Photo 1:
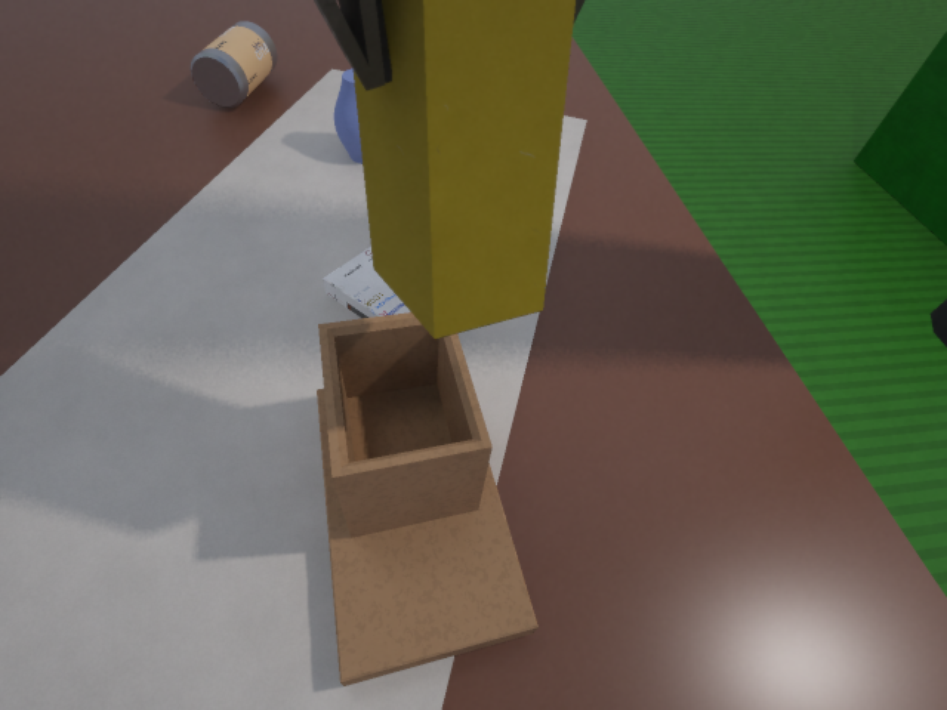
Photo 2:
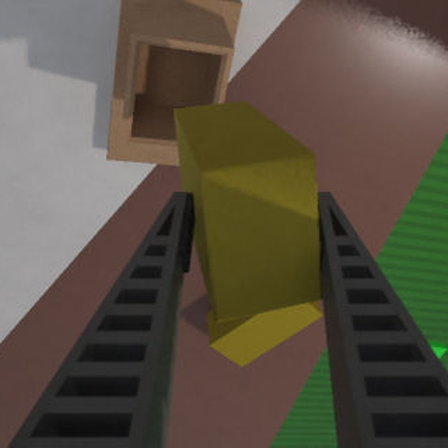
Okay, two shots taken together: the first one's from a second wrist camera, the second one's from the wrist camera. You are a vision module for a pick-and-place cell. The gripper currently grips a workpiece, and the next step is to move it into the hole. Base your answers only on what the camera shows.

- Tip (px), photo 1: [452, 290]
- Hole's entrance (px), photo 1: [398, 380]
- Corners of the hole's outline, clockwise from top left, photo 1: [333, 332], [439, 318], [473, 436], [347, 459]
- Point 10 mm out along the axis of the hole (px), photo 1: [397, 360]
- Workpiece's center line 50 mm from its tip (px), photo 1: [450, 60]
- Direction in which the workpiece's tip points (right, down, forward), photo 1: [-0.02, 0.83, 0.56]
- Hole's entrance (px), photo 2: [175, 99]
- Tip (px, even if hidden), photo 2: [214, 152]
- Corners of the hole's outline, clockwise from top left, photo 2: [141, 45], [223, 56], [205, 145], [130, 139]
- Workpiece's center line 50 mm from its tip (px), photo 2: [241, 199]
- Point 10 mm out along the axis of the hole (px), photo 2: [175, 109]
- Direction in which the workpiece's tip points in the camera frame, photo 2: [-0.23, -0.19, 0.95]
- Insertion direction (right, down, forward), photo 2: [-0.16, -0.48, 0.86]
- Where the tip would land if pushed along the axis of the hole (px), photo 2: [206, 107]
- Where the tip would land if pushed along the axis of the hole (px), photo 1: [446, 379]
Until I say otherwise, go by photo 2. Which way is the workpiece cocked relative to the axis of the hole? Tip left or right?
Left
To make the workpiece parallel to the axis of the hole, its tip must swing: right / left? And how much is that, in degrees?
Right, 5 deg
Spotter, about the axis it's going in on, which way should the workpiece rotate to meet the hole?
Clockwise
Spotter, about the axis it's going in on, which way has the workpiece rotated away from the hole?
Counterclockwise
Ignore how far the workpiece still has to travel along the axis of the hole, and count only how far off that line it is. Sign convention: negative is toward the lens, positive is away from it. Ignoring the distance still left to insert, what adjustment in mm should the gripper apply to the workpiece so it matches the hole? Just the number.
-6.0
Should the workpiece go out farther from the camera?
No
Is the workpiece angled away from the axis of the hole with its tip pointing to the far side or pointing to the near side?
Far side
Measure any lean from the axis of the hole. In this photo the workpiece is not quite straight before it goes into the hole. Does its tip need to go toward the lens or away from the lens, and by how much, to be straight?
Toward the lens, 17°
